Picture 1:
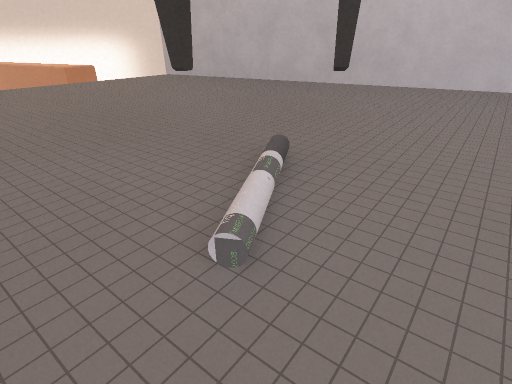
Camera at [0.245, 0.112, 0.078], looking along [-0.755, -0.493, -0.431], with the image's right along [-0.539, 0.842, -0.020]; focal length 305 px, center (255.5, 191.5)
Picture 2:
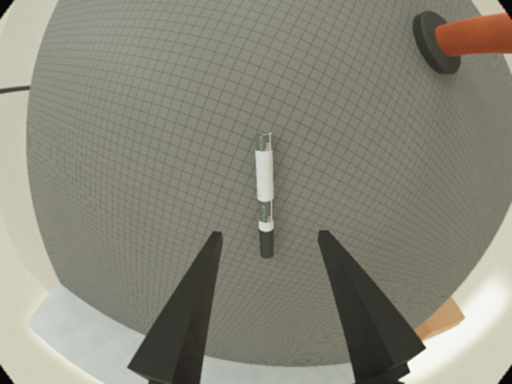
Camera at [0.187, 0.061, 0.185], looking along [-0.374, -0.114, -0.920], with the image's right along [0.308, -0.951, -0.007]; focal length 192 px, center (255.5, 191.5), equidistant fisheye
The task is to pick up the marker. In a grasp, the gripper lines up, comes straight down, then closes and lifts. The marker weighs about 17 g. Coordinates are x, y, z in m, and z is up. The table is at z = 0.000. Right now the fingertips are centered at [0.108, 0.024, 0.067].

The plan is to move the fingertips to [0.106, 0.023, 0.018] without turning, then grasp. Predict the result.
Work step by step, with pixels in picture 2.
Open fingertips: [231, 208] and [305, 208]
Their height above the table: 0.018 m
Way in: clear.
Between the pads: nothing. They close 0.002 m short of it.
Answer: The fingers miss it, and close on air.
